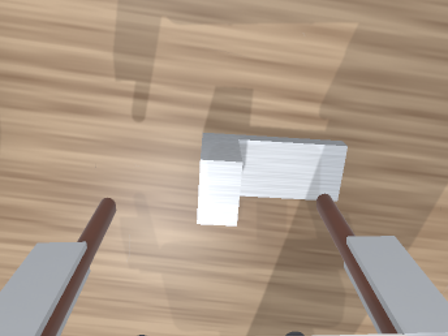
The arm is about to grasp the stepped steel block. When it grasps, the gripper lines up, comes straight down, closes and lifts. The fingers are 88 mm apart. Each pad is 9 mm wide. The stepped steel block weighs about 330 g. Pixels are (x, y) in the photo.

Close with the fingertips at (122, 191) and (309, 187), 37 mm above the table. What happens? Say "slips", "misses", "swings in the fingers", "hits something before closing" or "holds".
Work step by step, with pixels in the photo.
Way in: clear.
The fingers overlap it by 5 mm from their tips.
Width at the pads: 18 mm
Once gripped, the pads press on it head-on.
Weight: about 330 g
Center of mass: (247, 172), 15 mm horizontally from the middle of where it's gripped
The pads can hold that.
Answer: holds
